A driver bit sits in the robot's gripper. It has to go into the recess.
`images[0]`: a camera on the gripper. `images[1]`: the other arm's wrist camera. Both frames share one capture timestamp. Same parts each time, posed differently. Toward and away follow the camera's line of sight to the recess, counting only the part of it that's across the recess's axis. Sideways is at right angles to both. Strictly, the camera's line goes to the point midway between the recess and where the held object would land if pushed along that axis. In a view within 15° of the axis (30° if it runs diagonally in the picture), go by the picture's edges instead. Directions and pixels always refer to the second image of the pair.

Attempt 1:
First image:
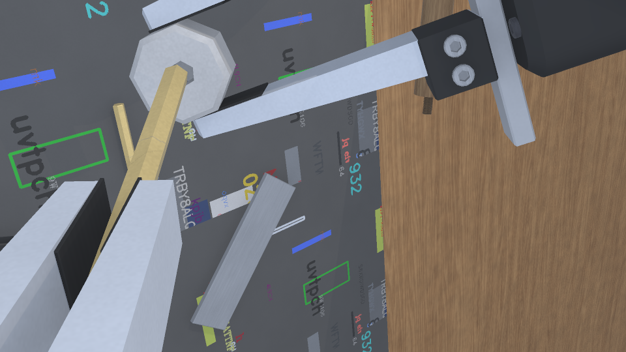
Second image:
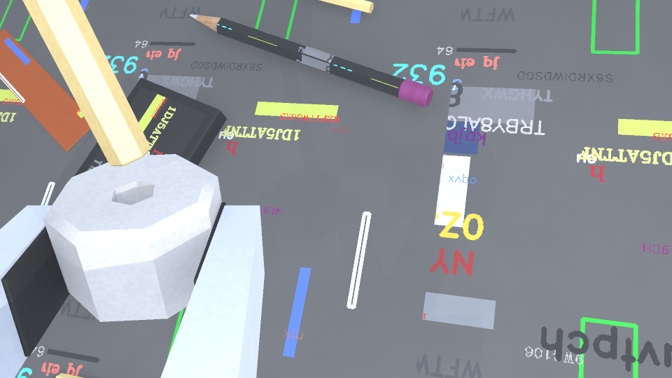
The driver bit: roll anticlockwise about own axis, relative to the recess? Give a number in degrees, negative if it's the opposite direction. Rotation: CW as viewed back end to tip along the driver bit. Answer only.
-12.8

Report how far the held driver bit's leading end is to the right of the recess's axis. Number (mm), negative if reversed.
0.9
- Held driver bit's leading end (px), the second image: [131, 158]
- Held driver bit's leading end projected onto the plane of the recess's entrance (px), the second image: [140, 193]
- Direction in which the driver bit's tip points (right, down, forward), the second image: [0.31, 0.86, 0.40]
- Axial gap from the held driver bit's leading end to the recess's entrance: 6.3 mm

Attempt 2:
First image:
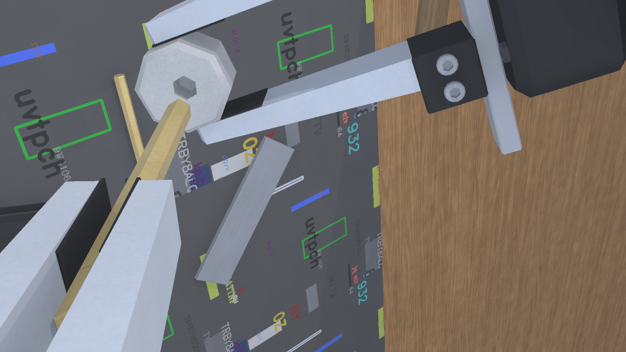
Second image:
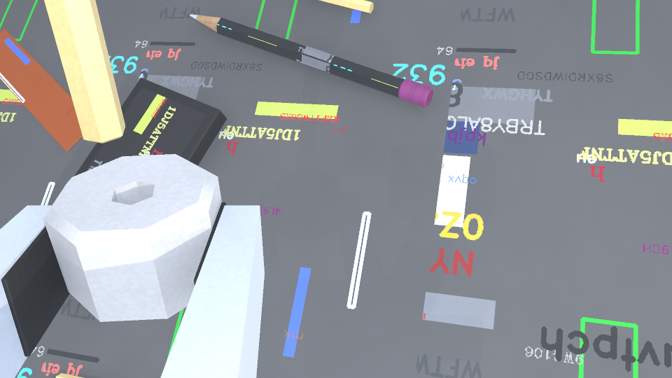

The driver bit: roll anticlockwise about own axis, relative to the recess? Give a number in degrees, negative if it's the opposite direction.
0.0

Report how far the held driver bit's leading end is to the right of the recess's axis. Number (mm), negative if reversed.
-1.9
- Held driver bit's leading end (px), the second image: [105, 134]
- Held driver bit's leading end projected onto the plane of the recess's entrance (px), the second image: [120, 190]
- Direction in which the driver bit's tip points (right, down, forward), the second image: [0.03, 0.85, 0.53]
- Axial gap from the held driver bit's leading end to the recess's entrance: 9.8 mm
